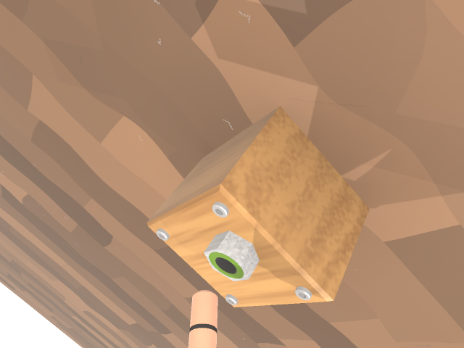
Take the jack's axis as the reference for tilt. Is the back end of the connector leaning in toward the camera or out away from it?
toward
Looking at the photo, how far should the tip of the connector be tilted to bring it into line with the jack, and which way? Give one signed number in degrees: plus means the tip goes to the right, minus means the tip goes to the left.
26°
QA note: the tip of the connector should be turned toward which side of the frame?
Right
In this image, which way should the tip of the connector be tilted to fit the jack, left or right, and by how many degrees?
Right, 26 degrees
